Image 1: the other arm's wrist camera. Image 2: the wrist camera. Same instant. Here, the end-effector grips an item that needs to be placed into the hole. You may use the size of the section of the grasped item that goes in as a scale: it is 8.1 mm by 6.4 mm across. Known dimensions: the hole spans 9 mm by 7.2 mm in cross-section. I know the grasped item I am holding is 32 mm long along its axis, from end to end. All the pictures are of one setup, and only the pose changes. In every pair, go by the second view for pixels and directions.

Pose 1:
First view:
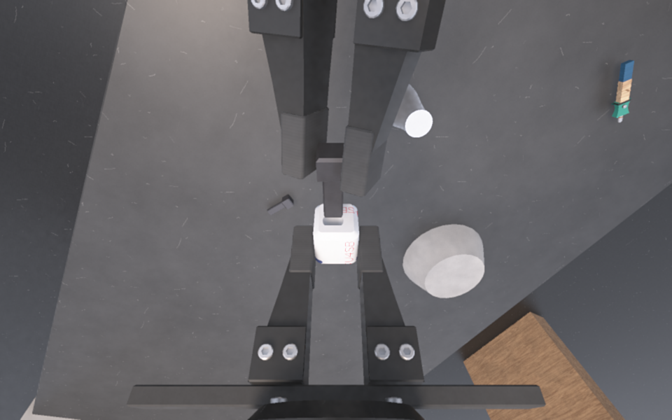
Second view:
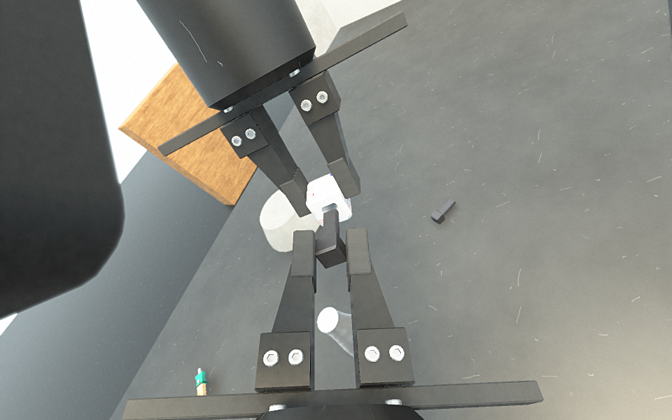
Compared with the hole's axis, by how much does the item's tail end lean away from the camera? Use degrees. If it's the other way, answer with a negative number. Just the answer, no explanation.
-3
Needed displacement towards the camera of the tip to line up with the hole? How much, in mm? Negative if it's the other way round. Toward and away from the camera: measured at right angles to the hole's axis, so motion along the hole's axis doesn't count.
1.3
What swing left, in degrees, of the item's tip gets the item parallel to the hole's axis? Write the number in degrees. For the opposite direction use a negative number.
1
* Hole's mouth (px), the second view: (330, 208)
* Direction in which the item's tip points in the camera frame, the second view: [-0.01, -0.61, 0.79]

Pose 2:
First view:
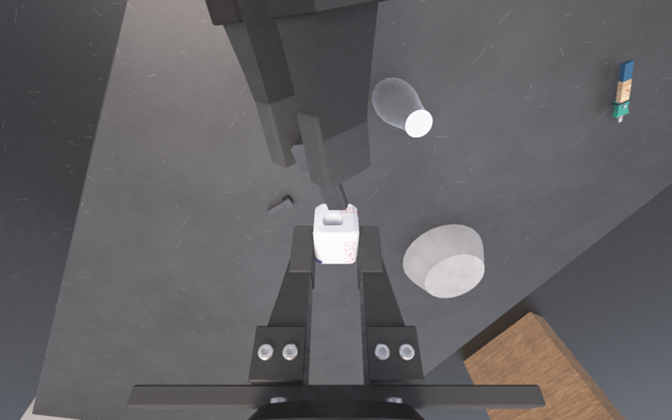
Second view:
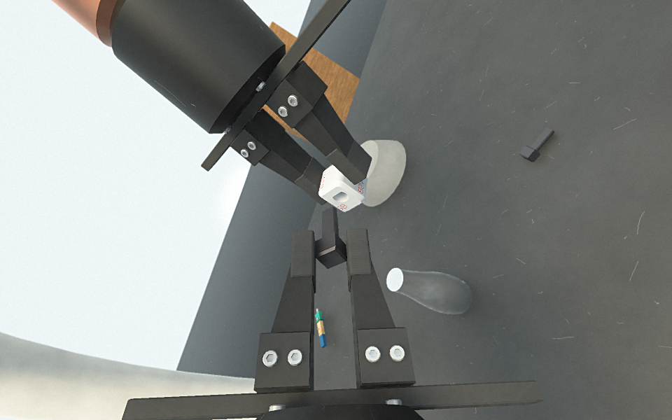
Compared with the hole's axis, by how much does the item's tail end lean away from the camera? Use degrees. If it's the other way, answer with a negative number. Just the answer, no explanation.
-14
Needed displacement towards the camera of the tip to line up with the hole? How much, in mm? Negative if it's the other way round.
-0.4
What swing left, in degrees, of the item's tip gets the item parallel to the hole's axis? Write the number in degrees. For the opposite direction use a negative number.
-8
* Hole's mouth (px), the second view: (340, 196)
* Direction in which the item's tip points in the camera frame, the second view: [-0.04, -0.65, 0.76]

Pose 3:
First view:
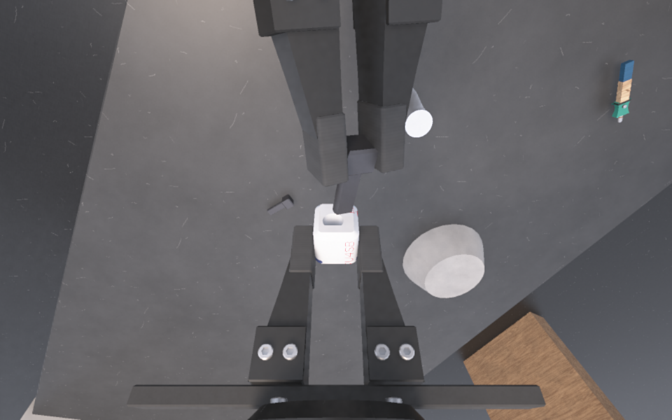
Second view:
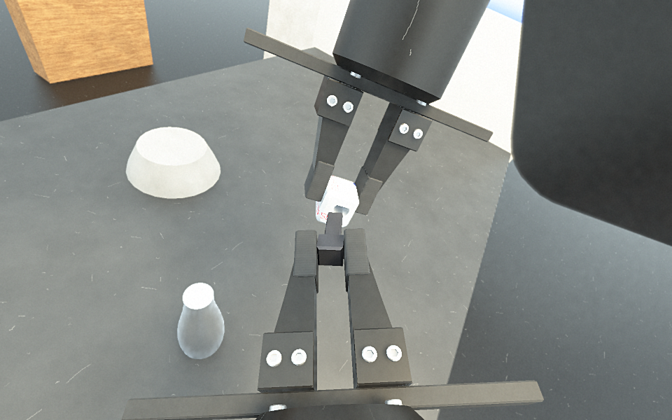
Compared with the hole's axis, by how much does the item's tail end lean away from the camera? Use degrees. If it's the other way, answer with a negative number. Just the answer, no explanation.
-5
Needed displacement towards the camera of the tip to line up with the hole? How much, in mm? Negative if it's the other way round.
-1.7
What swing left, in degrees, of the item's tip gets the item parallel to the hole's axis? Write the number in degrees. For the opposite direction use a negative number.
7
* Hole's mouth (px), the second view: (341, 210)
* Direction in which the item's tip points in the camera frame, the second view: [0.07, -0.56, 0.82]

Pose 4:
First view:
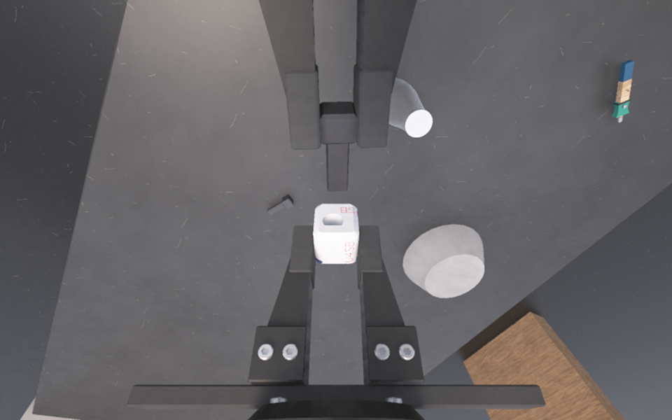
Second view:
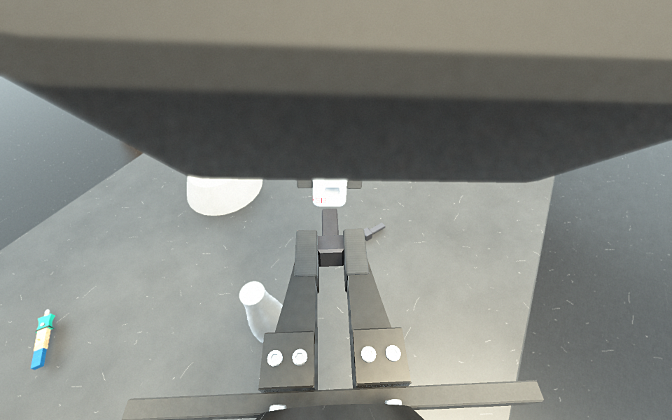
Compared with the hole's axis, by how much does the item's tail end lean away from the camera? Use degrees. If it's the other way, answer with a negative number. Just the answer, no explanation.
0
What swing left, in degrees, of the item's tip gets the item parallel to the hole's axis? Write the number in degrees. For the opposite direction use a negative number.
0
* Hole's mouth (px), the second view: (332, 191)
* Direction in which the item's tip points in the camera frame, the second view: [-0.04, -0.65, 0.76]

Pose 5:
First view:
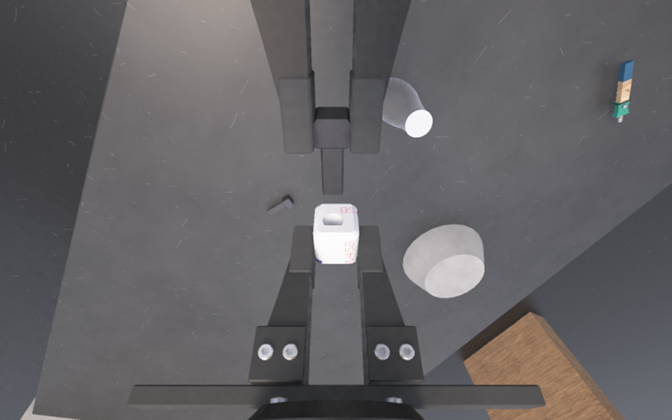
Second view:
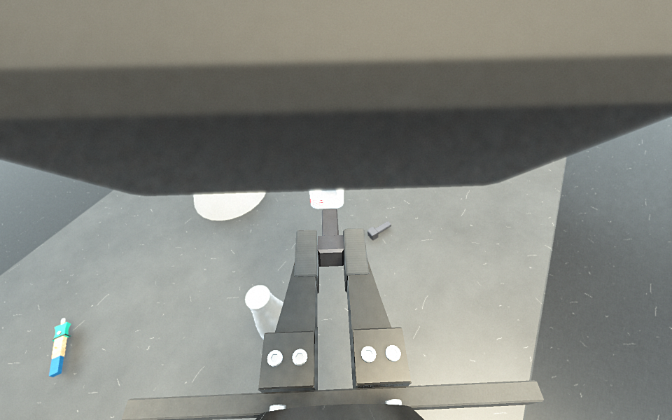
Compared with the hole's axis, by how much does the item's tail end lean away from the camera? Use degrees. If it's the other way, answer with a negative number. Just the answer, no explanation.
0
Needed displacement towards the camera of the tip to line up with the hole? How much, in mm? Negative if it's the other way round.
0.0
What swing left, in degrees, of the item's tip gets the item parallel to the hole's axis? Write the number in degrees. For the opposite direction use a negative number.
0
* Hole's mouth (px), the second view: (329, 193)
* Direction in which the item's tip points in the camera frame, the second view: [-0.04, -0.65, 0.76]

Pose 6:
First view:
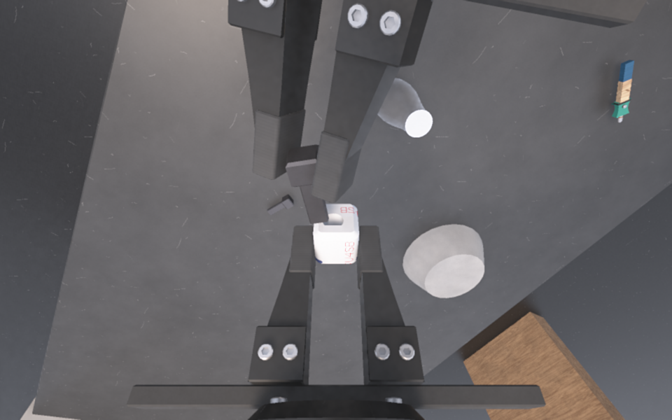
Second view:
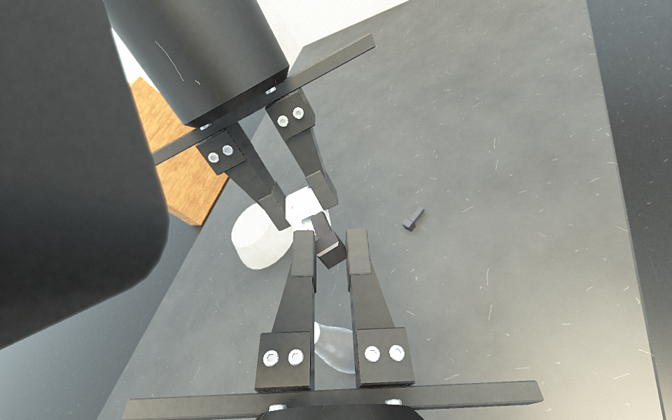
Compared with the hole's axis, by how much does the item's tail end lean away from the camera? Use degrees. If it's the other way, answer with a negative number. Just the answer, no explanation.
-3
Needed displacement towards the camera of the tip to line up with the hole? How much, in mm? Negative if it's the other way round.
-3.9
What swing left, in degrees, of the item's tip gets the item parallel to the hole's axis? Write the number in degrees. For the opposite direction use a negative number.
-8
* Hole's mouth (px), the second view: (309, 220)
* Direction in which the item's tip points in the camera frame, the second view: [-0.27, -0.54, 0.80]
